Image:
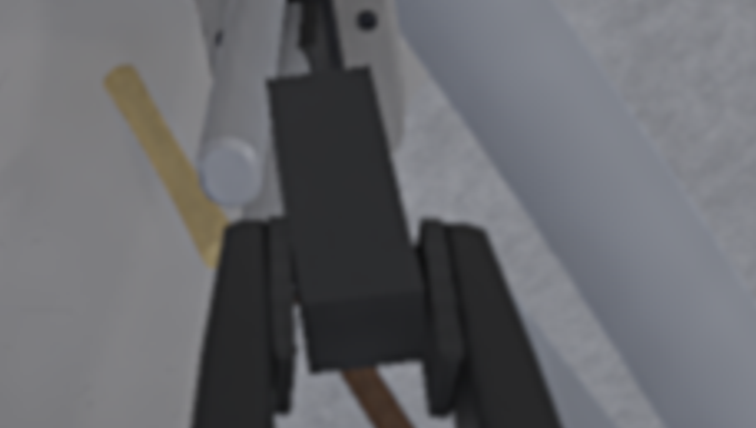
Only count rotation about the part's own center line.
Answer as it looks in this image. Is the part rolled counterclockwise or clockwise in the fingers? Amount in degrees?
Counterclockwise, 7°
